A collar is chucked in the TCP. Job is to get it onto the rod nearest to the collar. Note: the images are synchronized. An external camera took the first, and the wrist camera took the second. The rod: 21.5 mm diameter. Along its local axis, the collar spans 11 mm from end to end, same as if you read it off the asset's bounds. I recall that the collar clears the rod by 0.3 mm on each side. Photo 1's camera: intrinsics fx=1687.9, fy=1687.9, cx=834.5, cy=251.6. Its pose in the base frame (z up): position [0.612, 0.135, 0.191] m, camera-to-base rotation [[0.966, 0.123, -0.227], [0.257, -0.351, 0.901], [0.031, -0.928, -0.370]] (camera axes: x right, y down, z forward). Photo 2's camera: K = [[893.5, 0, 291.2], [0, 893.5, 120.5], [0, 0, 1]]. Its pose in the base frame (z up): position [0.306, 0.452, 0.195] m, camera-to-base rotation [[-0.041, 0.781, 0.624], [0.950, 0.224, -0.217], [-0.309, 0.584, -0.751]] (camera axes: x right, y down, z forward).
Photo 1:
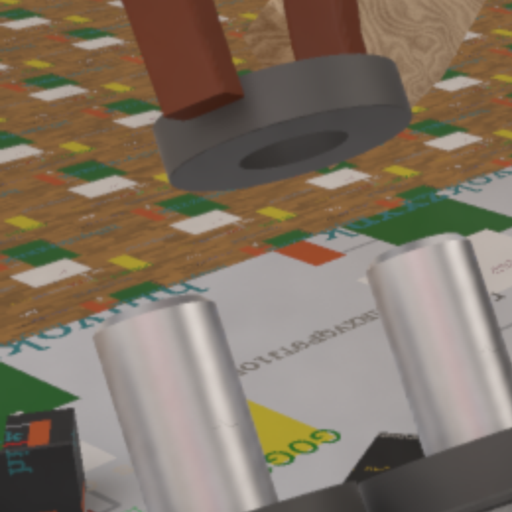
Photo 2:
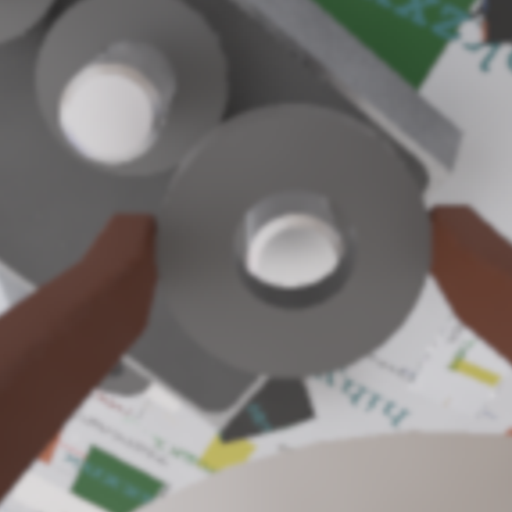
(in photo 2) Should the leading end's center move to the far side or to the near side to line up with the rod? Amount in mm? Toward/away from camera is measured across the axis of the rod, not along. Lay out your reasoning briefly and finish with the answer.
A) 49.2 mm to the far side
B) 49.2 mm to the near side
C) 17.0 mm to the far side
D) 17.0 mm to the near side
Photo 2: leading end at x=291, y=231, rod at x=297, y=264
Photo 1: leading end at x=294, y=150, rod at x=415, y=247
Let g be the gap along the axis, d the offset away from photo 2's camera, and s the offset to the right in photo 2
s ≈ 0.1 mm
In photo 2 it looks -6.2 mm out along the axis: 0.36 g + 0.93 d = -6.2
In photo 1 it looks 25.8 mm out along the axis: 0.99 g + 0.04 d - 0.15 s = 25.8
Solving: g = 26.8 mm, d = -17.0 mm
Answer: C
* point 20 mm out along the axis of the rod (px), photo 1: x=384, y=153
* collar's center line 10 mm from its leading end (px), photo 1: x=279, y=103
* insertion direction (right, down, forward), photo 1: [0.33, 0.94, -0.08]
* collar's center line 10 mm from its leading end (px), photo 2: x=294, y=249
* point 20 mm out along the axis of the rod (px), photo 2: x=303, y=300
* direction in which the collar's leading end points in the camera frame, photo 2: [-0.06, -0.20, 0.98]
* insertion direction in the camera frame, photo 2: [-0.06, -0.20, 0.98]
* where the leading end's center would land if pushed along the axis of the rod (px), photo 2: x=284, y=190
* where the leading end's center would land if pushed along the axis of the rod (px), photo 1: x=335, y=276
